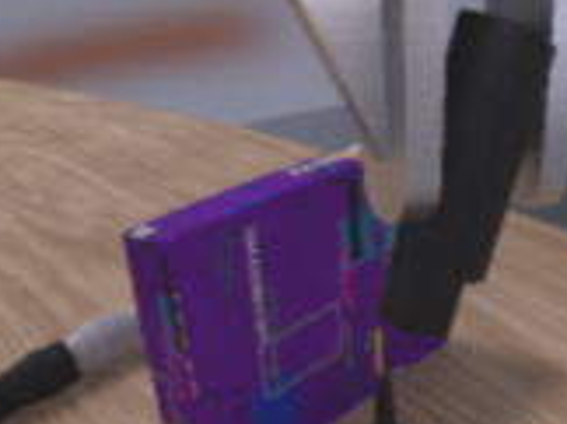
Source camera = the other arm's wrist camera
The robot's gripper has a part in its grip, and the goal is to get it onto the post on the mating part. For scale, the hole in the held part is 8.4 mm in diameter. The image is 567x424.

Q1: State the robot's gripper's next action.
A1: Swing the part's top 16° left and 8° closer to the camera, pivoting on its leading end. Move the part 4.2 mm left. Then push it straight on.

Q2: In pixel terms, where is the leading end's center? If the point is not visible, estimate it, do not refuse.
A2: (412, 323)

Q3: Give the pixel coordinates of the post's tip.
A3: (383, 374)

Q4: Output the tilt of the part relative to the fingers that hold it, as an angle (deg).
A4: 16°

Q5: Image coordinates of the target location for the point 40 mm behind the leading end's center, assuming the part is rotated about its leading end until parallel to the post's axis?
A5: (406, 25)
